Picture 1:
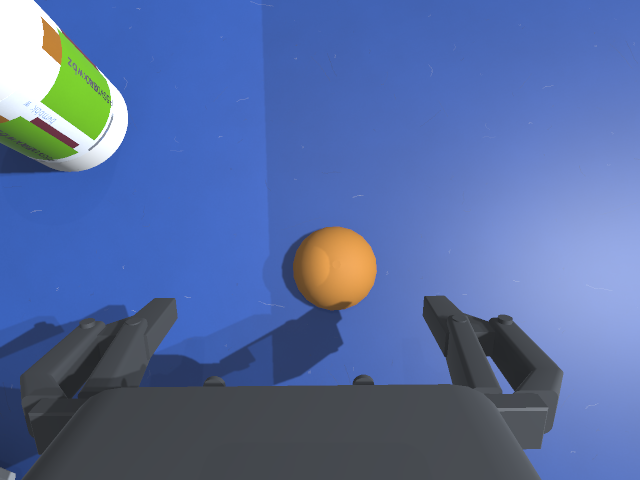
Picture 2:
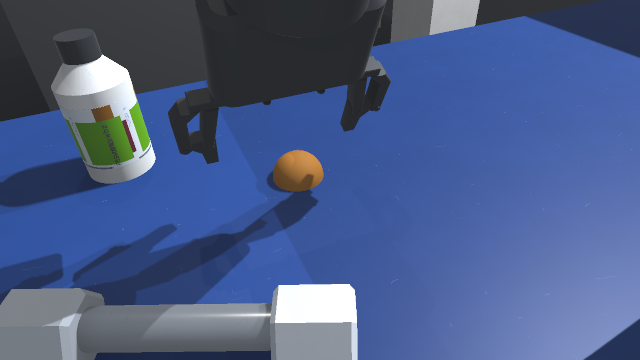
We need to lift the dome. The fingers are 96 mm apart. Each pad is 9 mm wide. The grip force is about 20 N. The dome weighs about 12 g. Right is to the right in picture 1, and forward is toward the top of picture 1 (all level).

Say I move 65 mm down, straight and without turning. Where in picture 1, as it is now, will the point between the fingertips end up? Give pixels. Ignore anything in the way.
(305, 305)

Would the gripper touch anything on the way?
Yes.

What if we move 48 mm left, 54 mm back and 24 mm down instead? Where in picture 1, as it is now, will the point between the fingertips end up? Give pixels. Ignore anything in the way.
(190, 433)

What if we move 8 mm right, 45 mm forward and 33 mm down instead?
(320, 213)

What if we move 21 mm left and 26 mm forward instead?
(248, 240)

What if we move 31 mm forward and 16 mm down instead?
(302, 234)

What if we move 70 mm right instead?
(480, 307)

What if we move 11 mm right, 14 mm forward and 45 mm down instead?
(326, 278)

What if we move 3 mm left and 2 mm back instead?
(293, 311)
